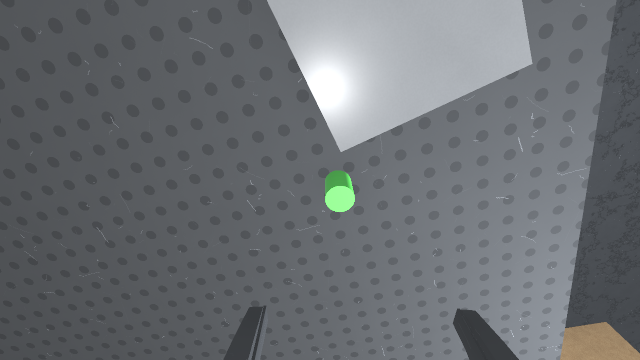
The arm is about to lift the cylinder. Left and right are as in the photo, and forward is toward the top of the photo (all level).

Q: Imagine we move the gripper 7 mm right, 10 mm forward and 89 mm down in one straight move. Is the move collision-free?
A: Yes.

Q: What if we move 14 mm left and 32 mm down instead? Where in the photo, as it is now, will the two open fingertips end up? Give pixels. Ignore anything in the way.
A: (252, 264) and (404, 266)

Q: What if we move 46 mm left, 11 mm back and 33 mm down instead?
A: (200, 278) and (347, 280)
